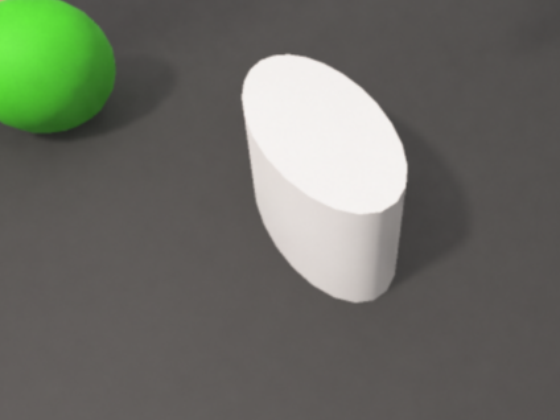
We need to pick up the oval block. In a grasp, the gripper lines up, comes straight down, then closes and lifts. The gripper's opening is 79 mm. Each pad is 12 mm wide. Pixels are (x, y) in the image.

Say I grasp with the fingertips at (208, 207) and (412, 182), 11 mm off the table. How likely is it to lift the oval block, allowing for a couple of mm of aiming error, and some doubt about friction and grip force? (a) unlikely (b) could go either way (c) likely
c
